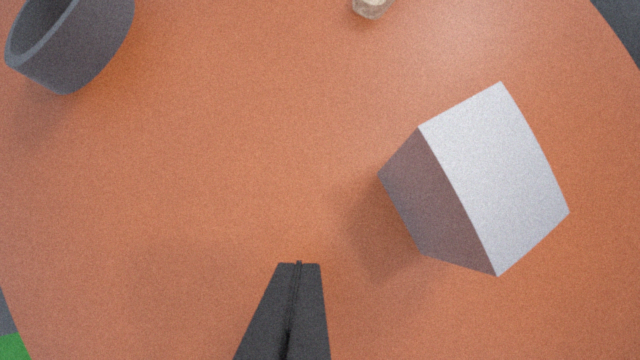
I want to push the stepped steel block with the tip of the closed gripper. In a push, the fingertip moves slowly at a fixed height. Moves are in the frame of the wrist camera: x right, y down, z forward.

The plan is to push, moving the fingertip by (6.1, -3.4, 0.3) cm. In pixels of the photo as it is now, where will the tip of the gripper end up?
(464, 180)

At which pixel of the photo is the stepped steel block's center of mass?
(466, 179)

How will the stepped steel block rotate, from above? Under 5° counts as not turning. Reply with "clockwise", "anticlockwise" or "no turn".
no turn

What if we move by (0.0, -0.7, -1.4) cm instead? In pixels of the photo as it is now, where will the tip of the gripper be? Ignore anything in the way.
(296, 271)

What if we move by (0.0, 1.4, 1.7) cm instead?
(303, 295)

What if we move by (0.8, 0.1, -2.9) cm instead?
(325, 318)

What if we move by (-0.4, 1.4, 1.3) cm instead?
(291, 300)

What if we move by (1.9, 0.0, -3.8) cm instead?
(371, 329)

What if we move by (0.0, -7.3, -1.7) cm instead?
(296, 49)
